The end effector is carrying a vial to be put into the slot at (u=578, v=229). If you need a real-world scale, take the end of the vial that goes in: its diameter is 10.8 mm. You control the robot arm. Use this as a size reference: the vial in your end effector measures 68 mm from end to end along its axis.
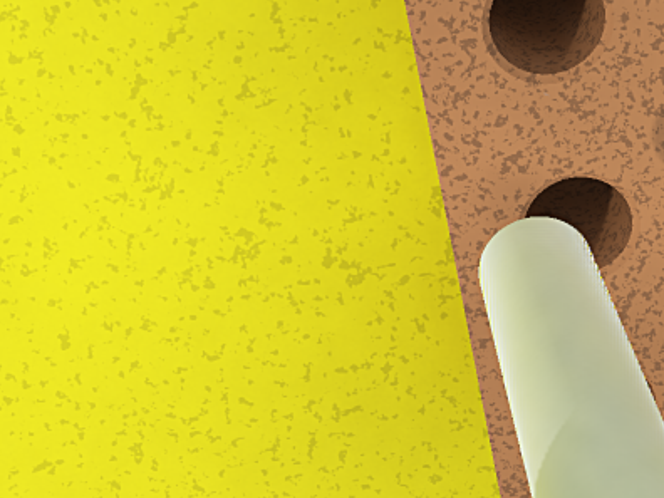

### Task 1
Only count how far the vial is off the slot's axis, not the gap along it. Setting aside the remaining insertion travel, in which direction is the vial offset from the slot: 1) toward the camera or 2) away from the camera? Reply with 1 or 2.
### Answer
1
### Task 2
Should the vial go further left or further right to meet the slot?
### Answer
right
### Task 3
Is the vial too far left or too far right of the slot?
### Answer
left
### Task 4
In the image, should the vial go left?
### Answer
No
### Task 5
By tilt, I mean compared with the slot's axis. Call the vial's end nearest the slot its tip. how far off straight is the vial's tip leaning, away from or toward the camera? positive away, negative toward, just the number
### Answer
+3°
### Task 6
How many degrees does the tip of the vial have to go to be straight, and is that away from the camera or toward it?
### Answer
3°, toward the camera
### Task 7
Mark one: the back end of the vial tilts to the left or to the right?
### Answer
right
